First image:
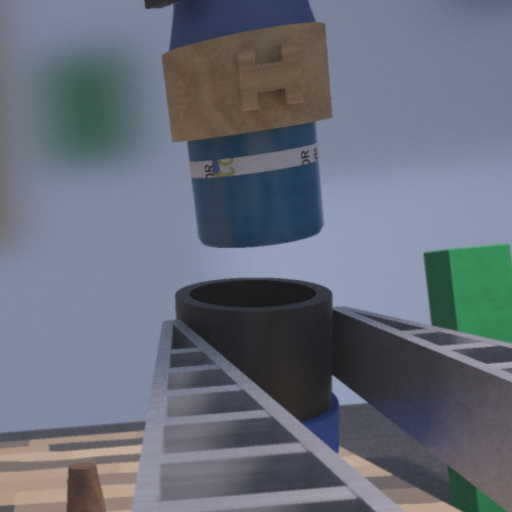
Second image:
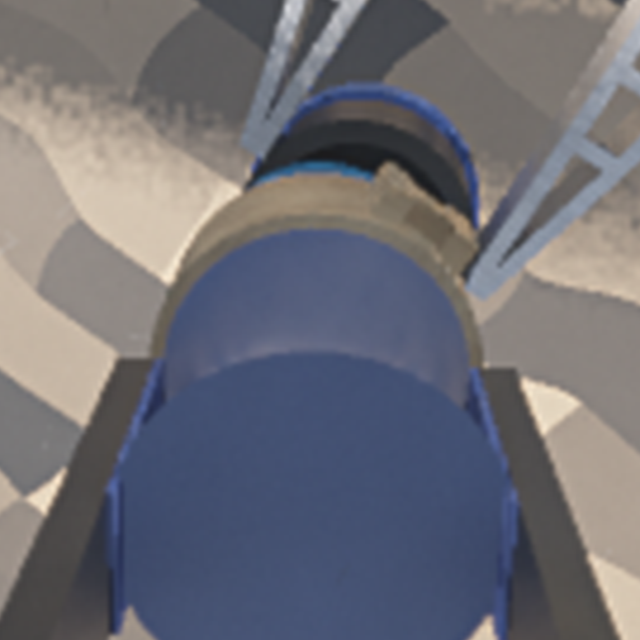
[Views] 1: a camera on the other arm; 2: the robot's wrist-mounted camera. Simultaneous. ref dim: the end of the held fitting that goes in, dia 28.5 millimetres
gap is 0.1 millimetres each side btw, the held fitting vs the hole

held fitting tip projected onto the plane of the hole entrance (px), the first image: [260, 289]
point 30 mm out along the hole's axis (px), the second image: [341, 290]
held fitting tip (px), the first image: [259, 235]

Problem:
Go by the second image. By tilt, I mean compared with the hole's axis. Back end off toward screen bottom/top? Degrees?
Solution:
Toward screen bottom, 2°

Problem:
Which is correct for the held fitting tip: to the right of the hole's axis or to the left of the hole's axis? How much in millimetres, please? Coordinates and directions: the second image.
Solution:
left, 4 mm

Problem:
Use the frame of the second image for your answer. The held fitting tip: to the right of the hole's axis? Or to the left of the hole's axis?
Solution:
left
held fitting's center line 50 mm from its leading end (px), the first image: [238, 17]
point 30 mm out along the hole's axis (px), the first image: [248, 165]
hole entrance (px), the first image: [251, 292]
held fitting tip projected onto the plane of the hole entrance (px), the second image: [326, 242]
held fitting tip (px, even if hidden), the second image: [319, 262]
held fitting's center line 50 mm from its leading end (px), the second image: [315, 392]
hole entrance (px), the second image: [354, 240]
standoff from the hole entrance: 13 mm

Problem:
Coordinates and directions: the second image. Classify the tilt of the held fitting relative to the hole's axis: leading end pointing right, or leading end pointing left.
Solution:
left

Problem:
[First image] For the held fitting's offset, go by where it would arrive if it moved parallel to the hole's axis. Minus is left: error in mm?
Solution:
2 mm
